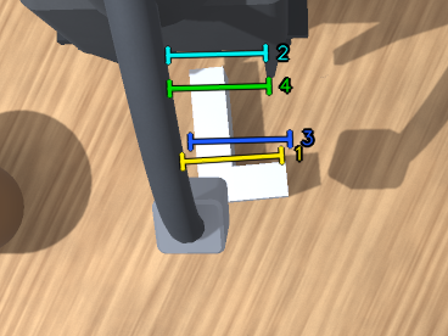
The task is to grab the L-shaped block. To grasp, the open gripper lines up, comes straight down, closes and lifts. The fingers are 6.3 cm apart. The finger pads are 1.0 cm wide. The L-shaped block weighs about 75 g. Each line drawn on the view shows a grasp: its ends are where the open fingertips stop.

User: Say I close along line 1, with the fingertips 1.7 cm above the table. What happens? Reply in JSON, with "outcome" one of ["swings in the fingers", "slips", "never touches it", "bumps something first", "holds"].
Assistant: {"outcome": "holds"}
